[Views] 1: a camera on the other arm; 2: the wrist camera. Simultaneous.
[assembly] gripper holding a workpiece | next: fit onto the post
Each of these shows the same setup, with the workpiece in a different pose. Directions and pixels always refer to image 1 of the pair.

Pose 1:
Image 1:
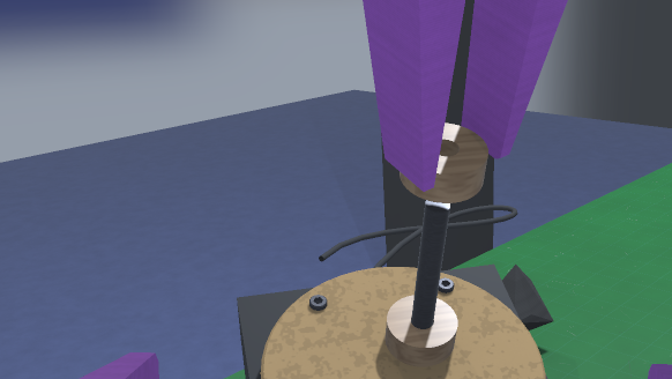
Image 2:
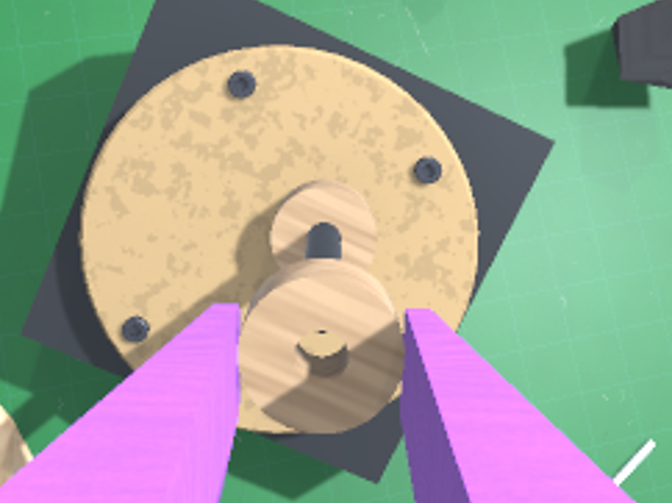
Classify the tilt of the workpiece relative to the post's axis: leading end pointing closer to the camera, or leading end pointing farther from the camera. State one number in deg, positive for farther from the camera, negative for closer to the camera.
0
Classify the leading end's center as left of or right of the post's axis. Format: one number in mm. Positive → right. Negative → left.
0
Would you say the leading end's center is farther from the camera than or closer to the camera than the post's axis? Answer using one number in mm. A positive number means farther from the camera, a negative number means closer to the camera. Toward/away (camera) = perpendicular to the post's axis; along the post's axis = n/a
0
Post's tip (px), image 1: (437, 204)

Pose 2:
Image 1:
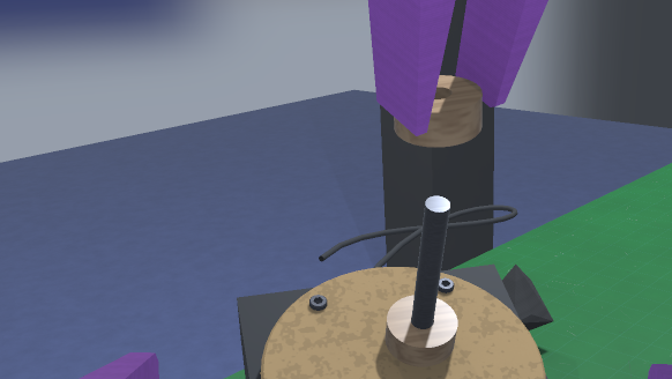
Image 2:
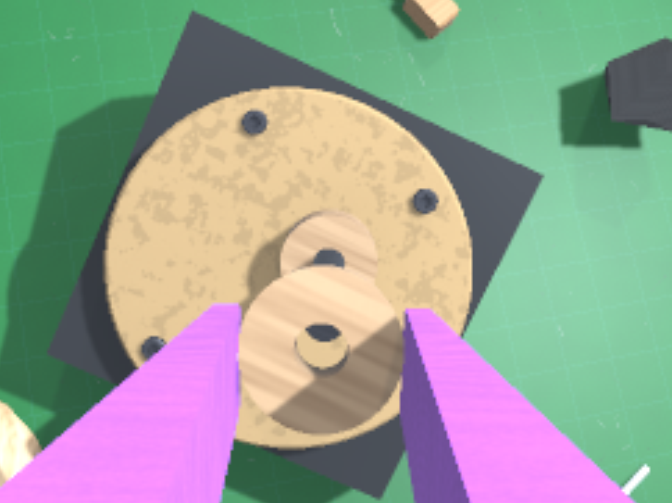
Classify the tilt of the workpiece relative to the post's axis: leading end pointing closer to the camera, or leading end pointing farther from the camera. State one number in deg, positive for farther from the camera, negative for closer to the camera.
-8
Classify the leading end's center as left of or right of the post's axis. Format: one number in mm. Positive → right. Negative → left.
-3
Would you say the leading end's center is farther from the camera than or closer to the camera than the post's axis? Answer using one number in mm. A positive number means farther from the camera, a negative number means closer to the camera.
3
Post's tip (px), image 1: (437, 204)

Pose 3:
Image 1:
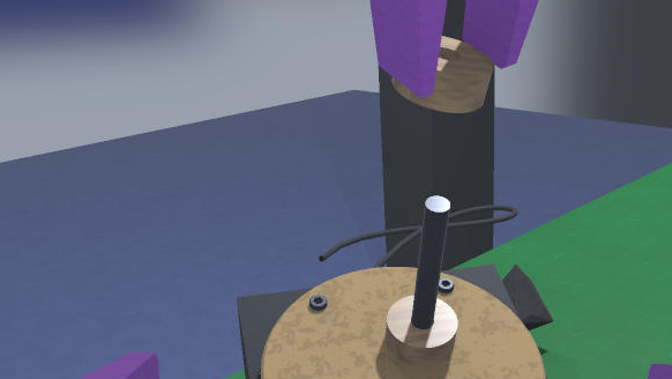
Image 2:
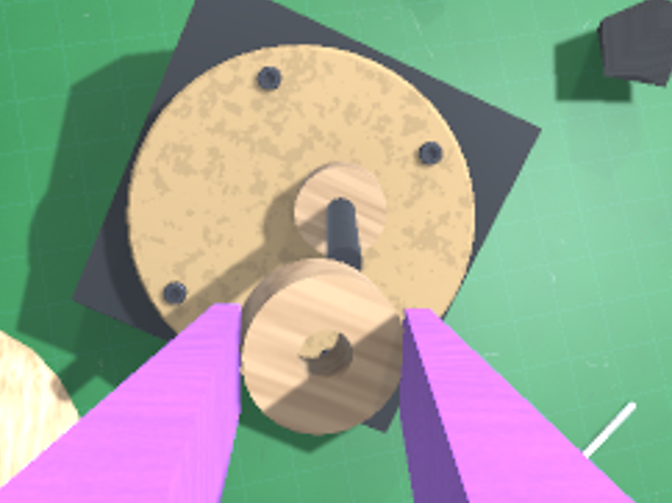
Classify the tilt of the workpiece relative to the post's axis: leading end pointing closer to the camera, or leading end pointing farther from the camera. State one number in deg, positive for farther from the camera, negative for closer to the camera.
-9
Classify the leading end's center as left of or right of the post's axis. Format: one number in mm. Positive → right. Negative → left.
-4
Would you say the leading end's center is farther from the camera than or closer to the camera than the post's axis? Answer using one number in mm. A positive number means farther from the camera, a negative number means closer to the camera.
-4
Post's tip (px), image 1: (437, 204)

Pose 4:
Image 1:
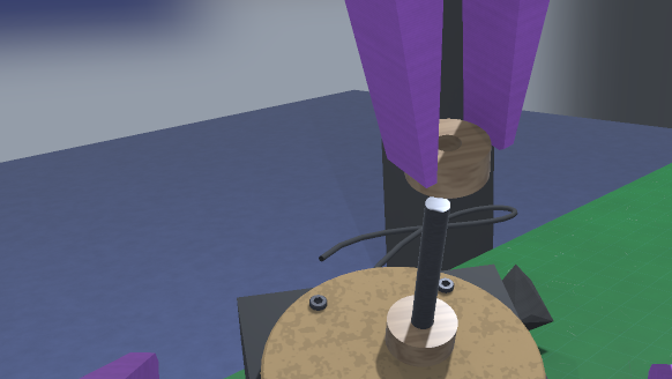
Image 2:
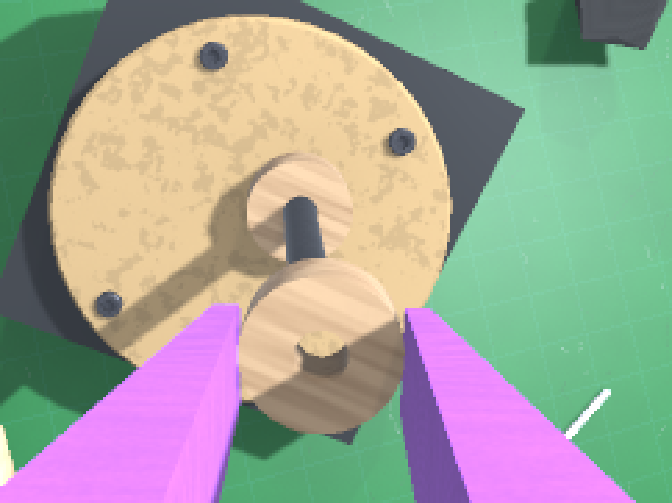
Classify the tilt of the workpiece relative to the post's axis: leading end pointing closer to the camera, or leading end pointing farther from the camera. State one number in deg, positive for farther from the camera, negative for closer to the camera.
0
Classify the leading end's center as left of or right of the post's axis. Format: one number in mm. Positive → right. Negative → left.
1
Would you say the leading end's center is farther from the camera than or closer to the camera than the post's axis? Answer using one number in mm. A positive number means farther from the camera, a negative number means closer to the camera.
0
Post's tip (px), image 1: (437, 204)

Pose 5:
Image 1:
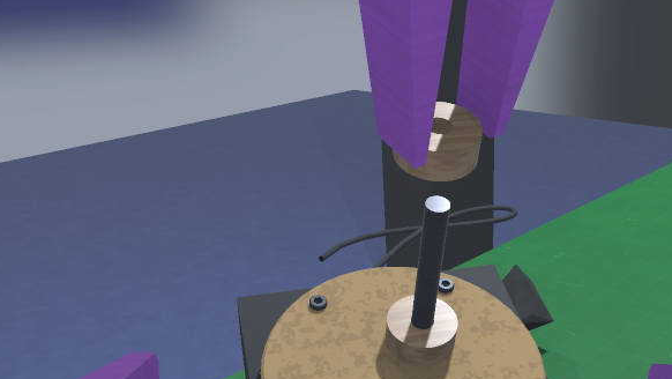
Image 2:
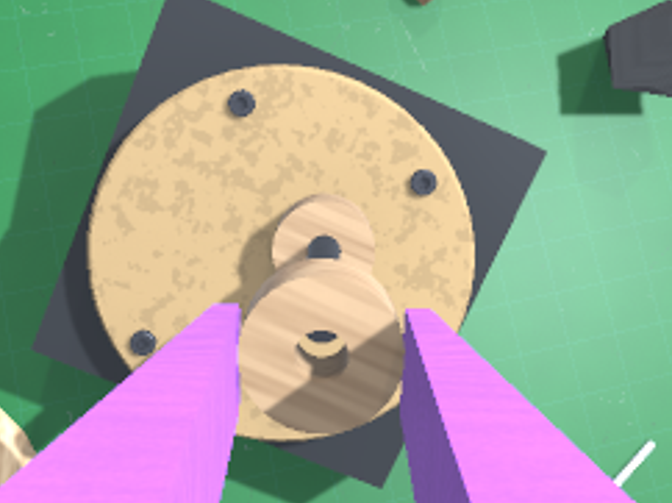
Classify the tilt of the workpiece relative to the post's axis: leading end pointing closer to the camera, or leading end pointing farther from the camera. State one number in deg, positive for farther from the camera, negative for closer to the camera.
0
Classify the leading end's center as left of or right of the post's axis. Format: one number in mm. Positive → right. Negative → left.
-2
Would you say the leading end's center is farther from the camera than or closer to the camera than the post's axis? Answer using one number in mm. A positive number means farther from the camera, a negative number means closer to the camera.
3
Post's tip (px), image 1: (437, 204)
